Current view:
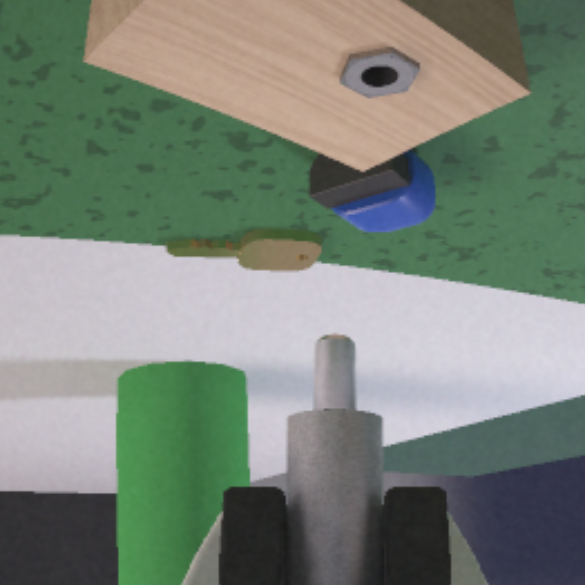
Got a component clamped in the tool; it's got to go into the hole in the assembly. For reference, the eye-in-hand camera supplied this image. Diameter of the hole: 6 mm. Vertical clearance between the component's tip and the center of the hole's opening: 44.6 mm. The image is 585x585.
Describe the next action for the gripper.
Tilt the component's tail end 3° right, pivoting on its leading end. Move the component 8.9 mm right and 3.4 mm to the far side. Then slide it straight in.
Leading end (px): (334, 338)
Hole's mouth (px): (379, 76)
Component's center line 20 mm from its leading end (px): (334, 487)
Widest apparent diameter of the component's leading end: 29 px
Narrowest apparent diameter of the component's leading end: 8 px
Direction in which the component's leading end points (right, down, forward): [0.00, -0.99, 0.11]
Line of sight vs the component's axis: 73°
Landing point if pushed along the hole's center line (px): (321, 67)
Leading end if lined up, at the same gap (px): (400, 342)
